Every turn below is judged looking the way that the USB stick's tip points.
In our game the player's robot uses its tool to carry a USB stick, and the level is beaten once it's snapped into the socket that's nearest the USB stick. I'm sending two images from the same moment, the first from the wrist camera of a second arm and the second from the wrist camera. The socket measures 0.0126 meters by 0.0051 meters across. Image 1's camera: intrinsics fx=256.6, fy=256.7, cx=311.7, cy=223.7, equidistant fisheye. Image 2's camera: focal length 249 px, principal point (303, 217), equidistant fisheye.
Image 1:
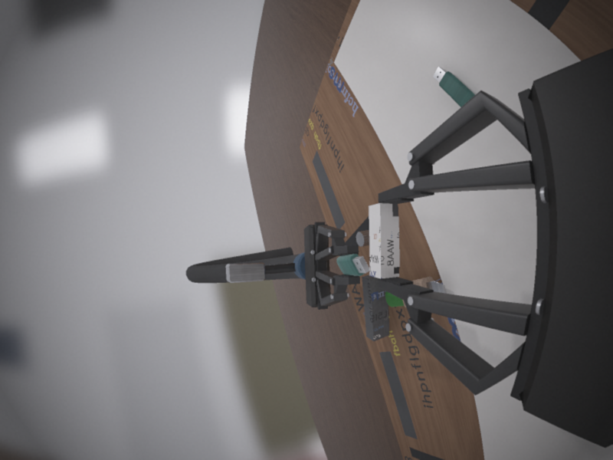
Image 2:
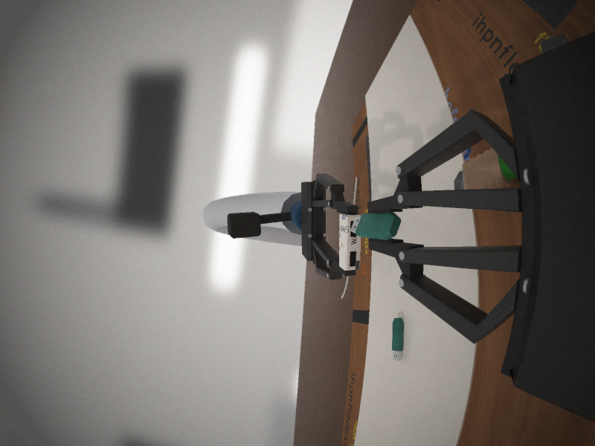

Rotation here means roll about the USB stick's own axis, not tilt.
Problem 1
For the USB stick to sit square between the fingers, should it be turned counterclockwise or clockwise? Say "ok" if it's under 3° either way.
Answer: Counterclockwise

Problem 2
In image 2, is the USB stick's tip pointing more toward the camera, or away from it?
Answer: Away

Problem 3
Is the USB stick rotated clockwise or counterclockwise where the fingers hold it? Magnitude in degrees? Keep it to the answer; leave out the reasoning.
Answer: Clockwise, 27°
